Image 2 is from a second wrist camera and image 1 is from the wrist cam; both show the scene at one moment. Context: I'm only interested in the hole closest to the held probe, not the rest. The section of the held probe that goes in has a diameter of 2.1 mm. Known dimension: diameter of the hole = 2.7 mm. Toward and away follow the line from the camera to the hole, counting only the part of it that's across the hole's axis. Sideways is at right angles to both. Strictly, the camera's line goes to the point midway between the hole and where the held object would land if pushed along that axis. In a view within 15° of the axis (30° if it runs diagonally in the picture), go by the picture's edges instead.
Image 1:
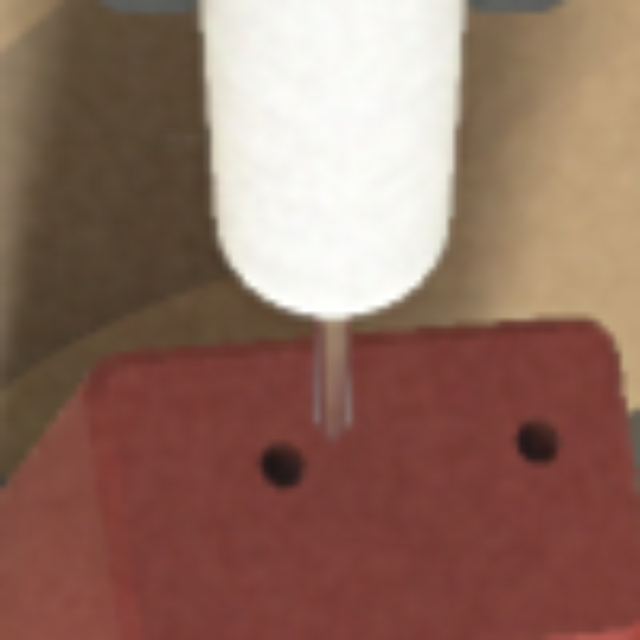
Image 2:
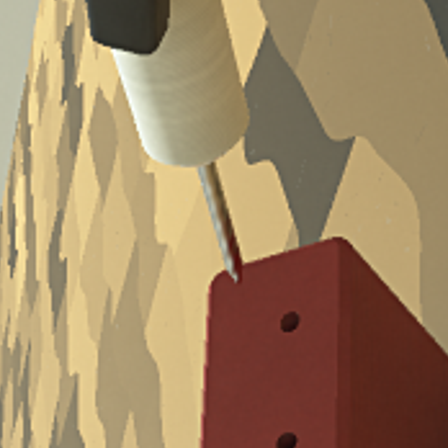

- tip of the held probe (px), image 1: [332, 443]
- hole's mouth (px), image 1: [282, 465]
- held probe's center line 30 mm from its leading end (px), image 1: [332, 112]
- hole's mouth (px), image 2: [290, 321]
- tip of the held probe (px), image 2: [239, 284]
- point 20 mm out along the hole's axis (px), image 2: [203, 238]
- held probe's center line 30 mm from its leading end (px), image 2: [177, 63]
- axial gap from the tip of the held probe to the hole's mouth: 10 mm
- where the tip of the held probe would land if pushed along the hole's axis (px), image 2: [282, 323]
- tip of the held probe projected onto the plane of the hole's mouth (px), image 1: [285, 484]
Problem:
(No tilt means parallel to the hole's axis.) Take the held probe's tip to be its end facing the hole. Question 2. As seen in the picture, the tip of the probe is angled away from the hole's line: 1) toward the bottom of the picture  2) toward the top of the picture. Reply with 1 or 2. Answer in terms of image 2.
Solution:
1
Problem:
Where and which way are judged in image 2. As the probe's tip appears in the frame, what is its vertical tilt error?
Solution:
Tip tilted down
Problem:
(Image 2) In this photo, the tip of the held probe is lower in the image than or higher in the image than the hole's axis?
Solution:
lower
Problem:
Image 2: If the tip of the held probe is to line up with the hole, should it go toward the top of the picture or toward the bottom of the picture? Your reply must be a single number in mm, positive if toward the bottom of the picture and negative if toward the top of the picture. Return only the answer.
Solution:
-1
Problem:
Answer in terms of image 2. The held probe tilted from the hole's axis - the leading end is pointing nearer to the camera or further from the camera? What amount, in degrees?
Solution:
further, 1 degree
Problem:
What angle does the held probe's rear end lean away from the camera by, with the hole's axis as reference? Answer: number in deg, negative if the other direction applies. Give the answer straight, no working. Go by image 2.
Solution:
-1
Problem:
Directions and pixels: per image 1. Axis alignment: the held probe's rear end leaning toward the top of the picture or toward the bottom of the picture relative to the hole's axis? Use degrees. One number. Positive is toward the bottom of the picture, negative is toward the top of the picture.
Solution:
-15
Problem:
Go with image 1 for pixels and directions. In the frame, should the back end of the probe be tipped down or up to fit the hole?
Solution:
down
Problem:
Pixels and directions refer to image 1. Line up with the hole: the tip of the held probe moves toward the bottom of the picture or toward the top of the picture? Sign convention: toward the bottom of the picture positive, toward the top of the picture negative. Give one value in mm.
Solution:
-1
